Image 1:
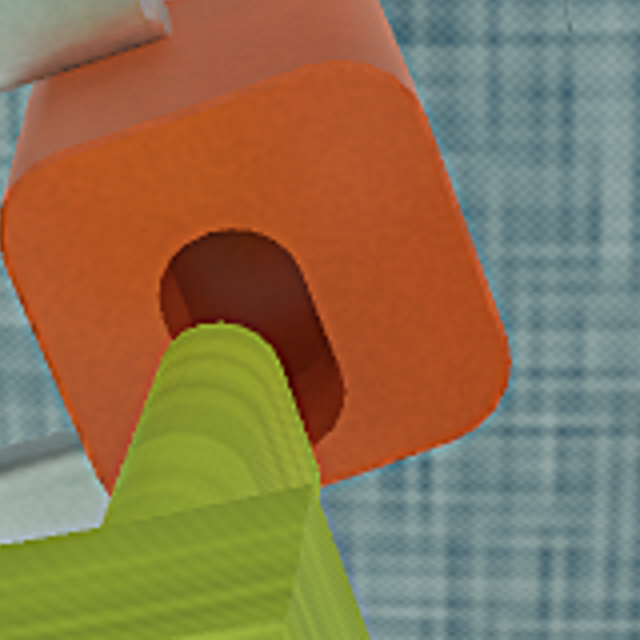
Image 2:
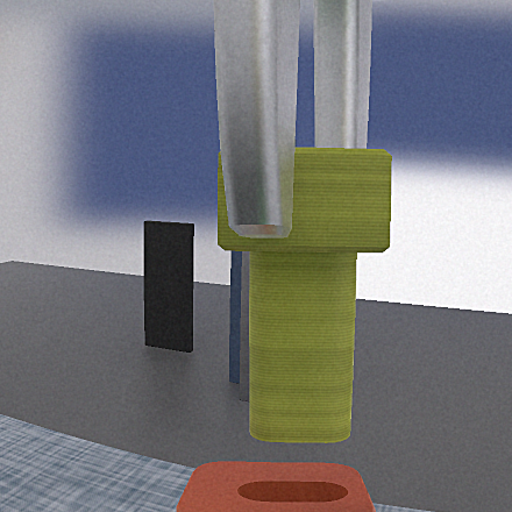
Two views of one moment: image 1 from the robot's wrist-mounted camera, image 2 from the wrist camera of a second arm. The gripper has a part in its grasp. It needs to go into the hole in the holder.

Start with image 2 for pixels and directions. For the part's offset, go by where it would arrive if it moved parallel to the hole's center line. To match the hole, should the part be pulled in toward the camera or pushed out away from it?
Pushed out
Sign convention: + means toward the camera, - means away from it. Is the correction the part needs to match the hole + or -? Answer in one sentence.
The correction is -.
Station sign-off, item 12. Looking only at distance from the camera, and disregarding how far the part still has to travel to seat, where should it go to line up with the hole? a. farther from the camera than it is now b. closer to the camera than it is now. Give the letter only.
a
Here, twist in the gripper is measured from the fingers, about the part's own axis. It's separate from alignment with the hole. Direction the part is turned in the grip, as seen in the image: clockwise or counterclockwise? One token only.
counterclockwise
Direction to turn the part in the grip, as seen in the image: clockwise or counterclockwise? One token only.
clockwise
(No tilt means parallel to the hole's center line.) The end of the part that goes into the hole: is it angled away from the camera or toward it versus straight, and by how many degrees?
Away from the camera, 9.1°
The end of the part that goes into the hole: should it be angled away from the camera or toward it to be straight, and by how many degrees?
Toward the camera, 9.1°
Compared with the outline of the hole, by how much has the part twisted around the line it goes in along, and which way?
Clockwise, 2.0°.
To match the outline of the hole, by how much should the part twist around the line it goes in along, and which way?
Anticlockwise, 2.0°.
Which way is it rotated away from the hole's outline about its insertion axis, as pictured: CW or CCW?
CW
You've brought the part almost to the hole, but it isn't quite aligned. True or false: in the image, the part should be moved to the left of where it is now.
True
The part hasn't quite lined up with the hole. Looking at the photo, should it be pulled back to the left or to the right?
It should be pulled back to the left.
